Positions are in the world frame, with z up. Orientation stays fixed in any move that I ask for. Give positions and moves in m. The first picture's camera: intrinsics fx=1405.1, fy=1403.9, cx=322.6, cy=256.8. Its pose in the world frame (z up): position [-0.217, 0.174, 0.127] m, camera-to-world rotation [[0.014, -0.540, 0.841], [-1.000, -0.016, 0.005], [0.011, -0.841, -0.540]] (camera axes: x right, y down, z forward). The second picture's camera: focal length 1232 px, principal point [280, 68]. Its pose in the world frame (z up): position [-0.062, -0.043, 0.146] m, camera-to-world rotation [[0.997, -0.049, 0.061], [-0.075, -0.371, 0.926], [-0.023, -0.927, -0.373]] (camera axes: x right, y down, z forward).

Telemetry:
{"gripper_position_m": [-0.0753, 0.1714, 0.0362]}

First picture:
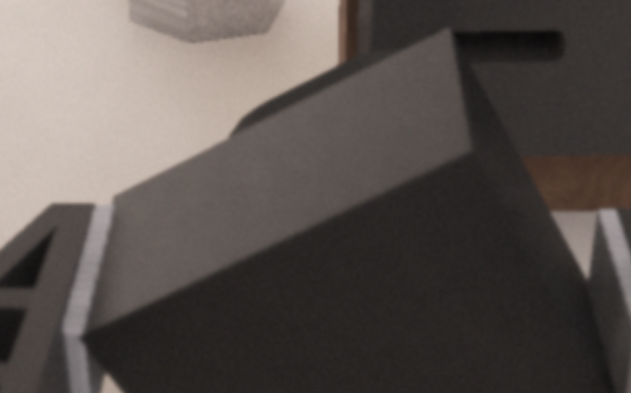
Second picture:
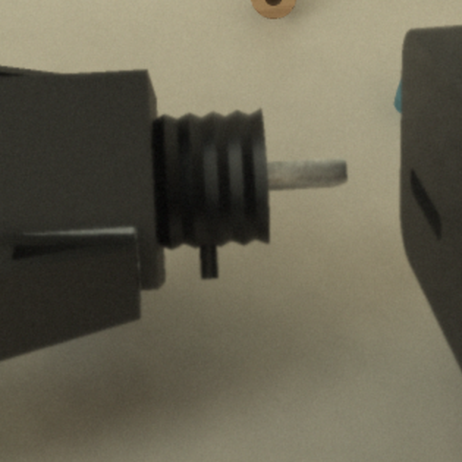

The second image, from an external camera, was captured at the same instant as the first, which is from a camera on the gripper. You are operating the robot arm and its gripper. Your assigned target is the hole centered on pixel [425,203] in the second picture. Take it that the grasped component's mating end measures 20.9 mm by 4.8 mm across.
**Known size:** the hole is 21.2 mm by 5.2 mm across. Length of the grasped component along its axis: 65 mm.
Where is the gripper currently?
[-0.0753, 0.1714, 0.0362]
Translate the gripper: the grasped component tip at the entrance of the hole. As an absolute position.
[-0.0627, 0.1498, 0.0401]
